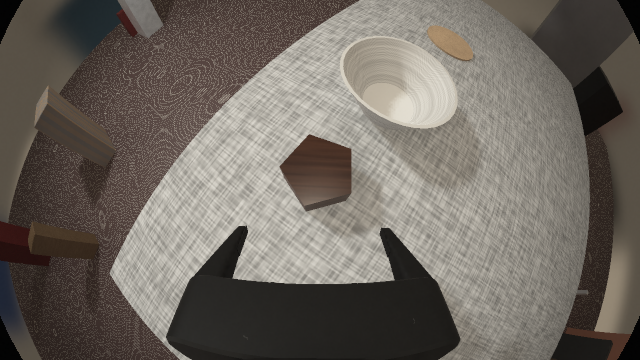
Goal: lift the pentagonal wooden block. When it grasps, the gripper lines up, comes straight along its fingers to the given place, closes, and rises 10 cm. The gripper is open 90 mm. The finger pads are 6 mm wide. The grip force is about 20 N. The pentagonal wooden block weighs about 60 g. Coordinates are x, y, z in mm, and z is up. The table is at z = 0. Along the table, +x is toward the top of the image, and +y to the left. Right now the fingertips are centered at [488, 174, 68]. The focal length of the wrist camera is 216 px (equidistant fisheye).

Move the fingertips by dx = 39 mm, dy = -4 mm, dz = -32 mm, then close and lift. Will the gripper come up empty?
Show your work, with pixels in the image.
Open fingertips: [265, 185] and [371, 186]
Their height above the table: 36 mm
Way in: clear.
The fingers overlap it by 1 mm from their tips.
They meet a corner or a slope.
That's too steep for friction to hold.
Answer: Yes.
